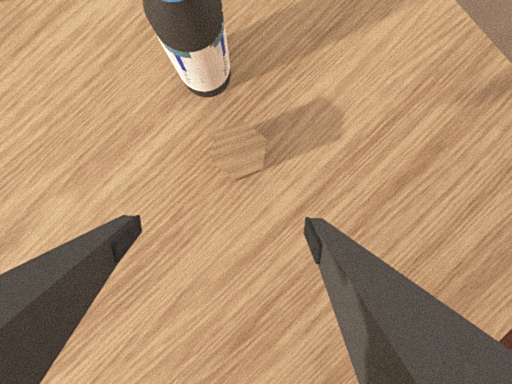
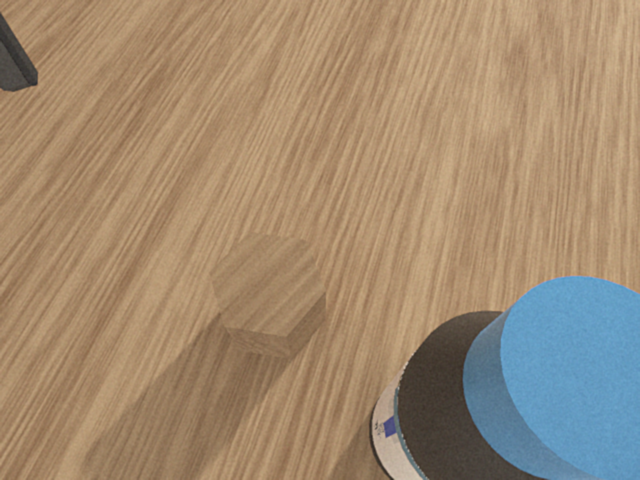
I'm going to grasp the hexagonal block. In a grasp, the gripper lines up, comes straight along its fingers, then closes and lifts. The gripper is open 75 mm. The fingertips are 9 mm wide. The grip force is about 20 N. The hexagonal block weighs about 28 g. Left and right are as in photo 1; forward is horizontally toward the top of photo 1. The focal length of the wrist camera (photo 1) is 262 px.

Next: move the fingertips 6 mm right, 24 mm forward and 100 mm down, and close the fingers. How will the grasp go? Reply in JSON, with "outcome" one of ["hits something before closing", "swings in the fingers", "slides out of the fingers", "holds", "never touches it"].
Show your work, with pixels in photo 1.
Open fingertips: [196, 179] and [285, 180]
Their height above the table: 9 mm
Way in: clear.
The fingers overlap it by 14 mm from their tips.
They meet a corner or a slope.
That's too steep for friction to hold.
Answer: {"outcome": "slides out of the fingers"}

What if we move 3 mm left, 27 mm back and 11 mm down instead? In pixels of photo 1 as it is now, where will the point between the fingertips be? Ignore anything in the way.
[219, 274]

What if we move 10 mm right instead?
[245, 224]
